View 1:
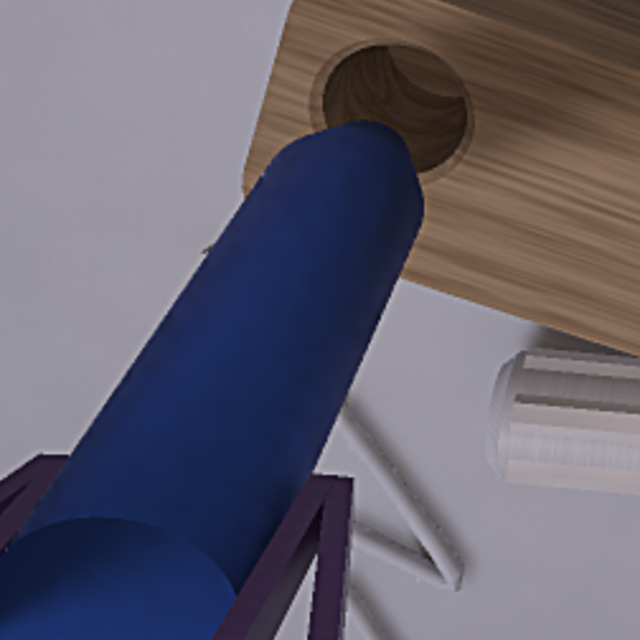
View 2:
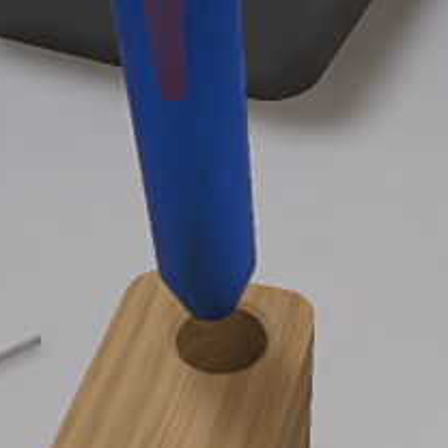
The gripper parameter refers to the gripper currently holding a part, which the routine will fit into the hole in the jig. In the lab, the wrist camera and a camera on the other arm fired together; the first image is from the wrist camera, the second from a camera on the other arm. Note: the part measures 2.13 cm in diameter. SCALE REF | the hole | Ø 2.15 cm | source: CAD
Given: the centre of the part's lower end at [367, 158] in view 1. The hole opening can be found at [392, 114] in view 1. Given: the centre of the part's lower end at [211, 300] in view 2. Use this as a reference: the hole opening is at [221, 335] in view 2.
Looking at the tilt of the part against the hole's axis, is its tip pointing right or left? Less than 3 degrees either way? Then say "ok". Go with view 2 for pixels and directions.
ok
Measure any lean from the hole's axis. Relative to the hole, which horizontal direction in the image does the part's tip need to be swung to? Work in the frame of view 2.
Left
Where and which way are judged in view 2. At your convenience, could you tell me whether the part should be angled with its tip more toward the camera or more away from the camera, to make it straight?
Toward
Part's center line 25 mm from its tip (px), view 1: [316, 249]
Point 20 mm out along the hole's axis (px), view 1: [346, 174]
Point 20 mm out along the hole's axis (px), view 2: [217, 273]
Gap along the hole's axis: 11.4 mm
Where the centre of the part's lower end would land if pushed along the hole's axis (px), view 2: [213, 335]
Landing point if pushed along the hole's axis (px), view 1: [392, 125]
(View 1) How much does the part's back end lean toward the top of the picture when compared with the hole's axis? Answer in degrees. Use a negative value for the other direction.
-2
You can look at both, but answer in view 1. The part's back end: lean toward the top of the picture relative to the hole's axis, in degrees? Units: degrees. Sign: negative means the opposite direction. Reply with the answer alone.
-2
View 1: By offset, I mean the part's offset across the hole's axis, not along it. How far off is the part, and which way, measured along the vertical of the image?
1.7 mm toward the bottom
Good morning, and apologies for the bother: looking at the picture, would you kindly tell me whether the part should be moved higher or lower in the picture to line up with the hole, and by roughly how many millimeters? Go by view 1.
Higher, by 1.7 mm
